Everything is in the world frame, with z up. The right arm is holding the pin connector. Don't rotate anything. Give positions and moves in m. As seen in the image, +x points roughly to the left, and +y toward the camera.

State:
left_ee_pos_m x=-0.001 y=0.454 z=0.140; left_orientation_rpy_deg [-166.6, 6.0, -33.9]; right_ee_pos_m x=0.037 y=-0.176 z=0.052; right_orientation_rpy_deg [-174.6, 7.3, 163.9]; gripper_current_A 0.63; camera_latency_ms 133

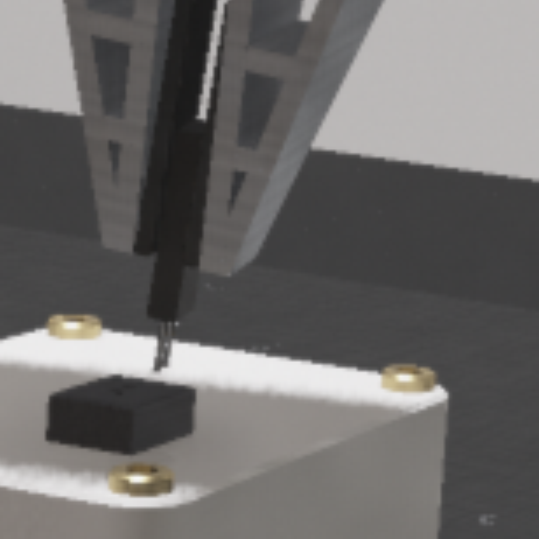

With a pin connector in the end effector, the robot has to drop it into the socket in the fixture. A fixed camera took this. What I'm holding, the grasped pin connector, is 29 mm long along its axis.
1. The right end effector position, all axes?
x=0.037 y=-0.176 z=0.052
